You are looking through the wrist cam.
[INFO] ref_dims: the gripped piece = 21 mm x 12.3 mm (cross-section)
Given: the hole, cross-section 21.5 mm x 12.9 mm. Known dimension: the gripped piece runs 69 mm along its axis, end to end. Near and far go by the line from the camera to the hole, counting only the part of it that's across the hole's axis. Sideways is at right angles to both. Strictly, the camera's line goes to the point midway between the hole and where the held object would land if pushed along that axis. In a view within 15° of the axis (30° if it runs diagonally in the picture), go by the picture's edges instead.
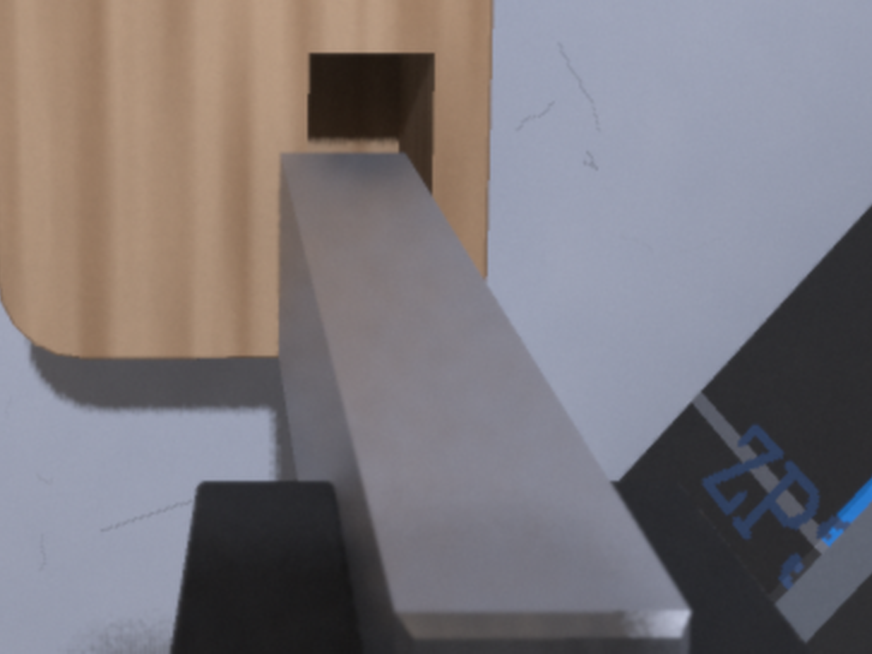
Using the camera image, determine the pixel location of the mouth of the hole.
(370, 156)
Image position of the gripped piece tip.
(340, 253)
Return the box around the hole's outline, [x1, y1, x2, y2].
[306, 52, 434, 258]
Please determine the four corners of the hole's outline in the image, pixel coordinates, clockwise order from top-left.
(308, 53), (434, 52), (431, 258), (306, 258)
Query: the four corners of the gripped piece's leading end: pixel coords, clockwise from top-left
(286, 157), (397, 157), (393, 348), (285, 348)
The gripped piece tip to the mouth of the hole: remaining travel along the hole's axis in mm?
4.0 mm
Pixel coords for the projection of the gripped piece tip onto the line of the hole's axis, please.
(376, 168)
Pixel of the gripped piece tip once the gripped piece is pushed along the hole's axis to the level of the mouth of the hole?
(335, 239)
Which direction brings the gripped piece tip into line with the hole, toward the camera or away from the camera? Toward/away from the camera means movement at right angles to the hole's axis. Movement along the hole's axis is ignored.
Toward
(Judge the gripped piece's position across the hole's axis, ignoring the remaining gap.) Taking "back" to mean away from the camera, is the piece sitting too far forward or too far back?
too far back
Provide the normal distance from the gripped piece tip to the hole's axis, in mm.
9.4 mm
